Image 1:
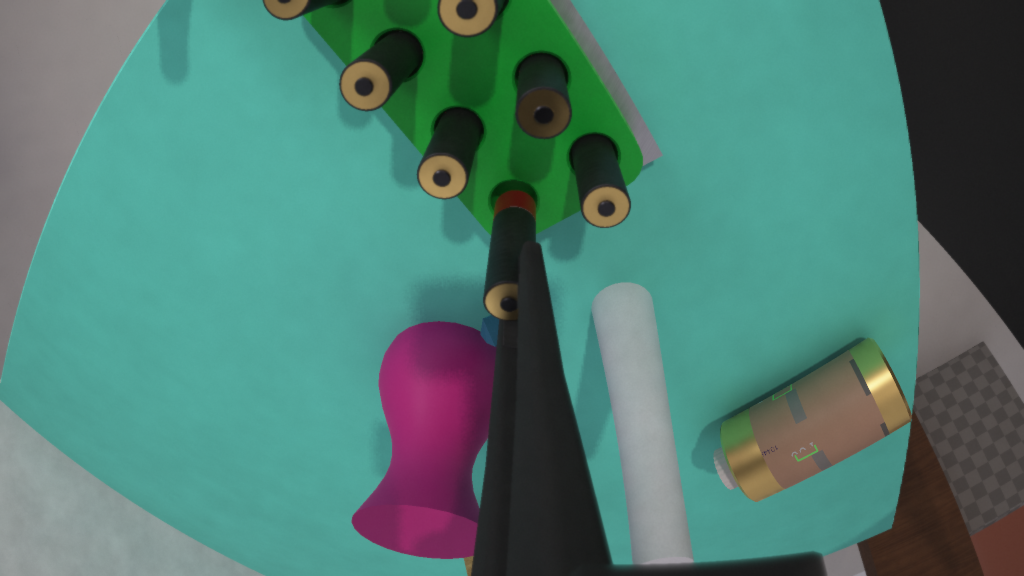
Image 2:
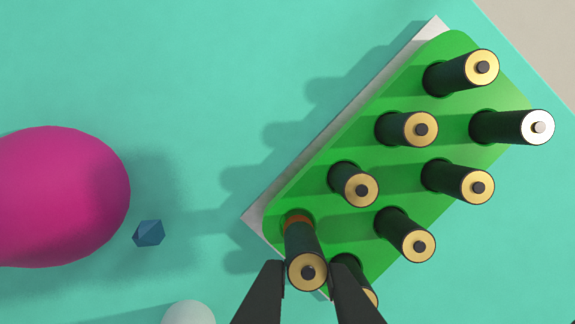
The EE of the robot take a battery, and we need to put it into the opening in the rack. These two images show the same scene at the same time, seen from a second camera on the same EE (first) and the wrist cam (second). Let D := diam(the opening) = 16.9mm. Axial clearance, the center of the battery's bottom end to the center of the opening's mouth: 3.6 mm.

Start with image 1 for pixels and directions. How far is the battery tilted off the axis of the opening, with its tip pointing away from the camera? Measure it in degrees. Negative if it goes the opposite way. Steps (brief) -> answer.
Tip at [515, 207]
50 mm back along its center line: [509, 302]
If it were straight, that would be at [509, 302]
The difference has a component of 0.4 px toward the camera
At about 2.81 px/mm, that's 0.4 / 2.81 = 0.1 mm
Its rear end leans asin(0.1 / 50) = 0° that way
Answer: 0
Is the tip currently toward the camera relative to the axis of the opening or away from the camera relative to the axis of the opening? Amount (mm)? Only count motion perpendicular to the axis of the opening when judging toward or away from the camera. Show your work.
Image 1: tip at [515, 207], opening at [513, 202]
Image 2: tip at [298, 229], opening at [297, 225]
Let g be the gap along the axis, d the offset away from image 1's camera, and s the offset to the right in image 1
s ≈ 0.7 mm
In image 1 it looks 1.9 mm out along the axis: 0.5 g + 0.87 d = 1.9
In image 2 it looks -0.2 mm across the axis (right is positive): -1.0 d - 0.07 s = -0.2
Solving: g = 3.5 mm, d = 0.2 mm
Answer: away, 0.2 mm
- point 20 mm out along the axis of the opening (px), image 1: [511, 233]
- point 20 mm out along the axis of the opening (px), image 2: [300, 238]
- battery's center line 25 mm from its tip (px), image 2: [302, 246]
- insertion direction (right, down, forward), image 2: [-0.03, -0.10, 0.99]
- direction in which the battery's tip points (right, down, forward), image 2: [-0.04, -0.10, 0.99]
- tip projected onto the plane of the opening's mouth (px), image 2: [297, 227]
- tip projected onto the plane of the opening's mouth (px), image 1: [515, 202]
